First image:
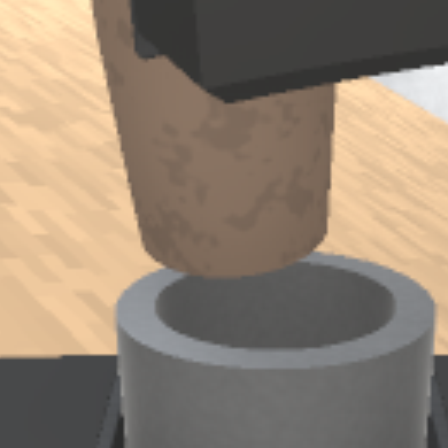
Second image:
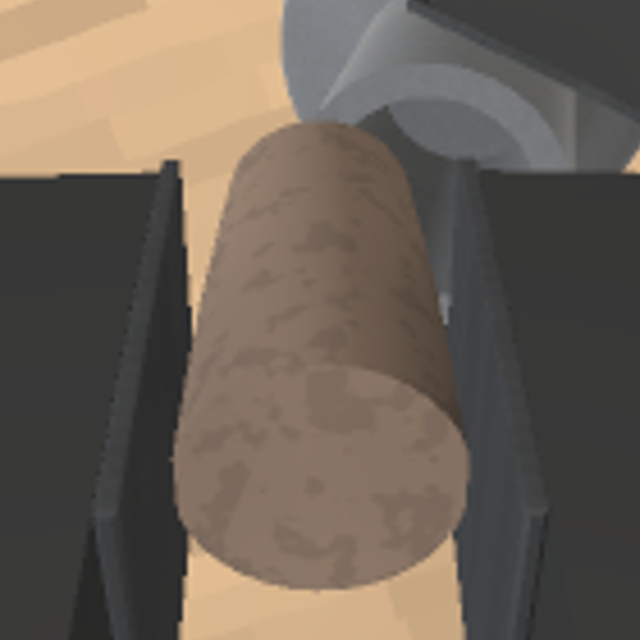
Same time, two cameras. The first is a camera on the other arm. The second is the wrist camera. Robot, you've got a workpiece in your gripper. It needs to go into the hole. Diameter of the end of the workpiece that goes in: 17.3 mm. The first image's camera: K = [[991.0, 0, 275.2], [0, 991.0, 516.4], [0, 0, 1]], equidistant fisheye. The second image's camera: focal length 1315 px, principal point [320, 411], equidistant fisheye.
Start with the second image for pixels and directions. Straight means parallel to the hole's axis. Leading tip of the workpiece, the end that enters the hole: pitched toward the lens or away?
Toward the lens

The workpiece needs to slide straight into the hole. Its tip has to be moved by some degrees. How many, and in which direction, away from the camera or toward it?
3.7 degrees, away from the camera.

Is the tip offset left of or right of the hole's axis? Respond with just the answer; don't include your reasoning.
Left

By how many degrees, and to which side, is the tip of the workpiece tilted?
12.3° to the left

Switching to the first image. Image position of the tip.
[234, 227]

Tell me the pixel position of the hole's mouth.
[275, 300]

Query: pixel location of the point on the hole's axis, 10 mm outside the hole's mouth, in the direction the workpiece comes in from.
[275, 169]

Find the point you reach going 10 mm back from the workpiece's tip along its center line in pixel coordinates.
[225, 114]

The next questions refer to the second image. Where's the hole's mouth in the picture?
[430, 199]

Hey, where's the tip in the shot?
[319, 202]

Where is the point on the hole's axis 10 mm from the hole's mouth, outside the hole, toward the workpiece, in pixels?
[417, 246]

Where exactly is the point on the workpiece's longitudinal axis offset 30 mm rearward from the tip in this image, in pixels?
[320, 434]

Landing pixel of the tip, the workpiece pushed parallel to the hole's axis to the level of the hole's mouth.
[325, 188]

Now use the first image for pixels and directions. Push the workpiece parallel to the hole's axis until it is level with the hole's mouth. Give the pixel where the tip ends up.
[234, 263]

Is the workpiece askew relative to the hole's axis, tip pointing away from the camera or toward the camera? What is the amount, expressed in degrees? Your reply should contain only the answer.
Away, 12.6°

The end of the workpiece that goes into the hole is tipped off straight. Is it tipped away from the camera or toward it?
away
